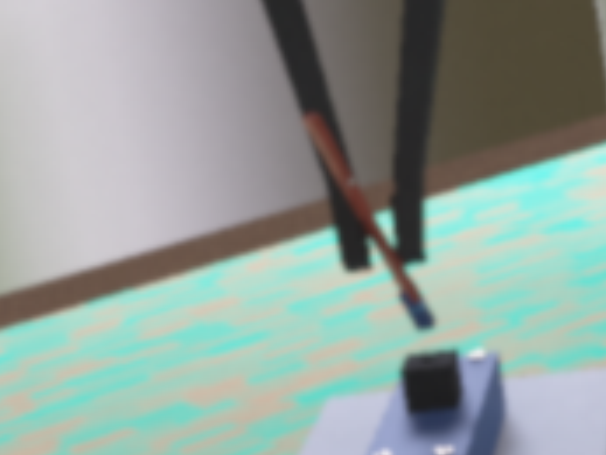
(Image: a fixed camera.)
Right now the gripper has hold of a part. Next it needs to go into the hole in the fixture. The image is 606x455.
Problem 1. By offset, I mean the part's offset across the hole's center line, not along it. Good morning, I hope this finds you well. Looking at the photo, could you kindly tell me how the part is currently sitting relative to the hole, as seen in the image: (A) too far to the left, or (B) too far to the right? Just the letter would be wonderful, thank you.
B

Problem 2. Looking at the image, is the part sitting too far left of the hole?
No

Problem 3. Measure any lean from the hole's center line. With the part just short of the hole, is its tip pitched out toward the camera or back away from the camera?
Back away from the camera

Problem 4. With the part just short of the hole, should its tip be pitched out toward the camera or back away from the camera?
Out toward the camera

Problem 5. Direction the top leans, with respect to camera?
Toward the camera.

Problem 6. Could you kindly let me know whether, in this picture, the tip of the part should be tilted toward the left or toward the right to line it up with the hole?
The tip should be tilted toward the left.

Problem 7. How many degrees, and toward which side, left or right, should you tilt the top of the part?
19.7 degrees, right

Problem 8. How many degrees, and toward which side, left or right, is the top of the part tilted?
19.7 degrees, left
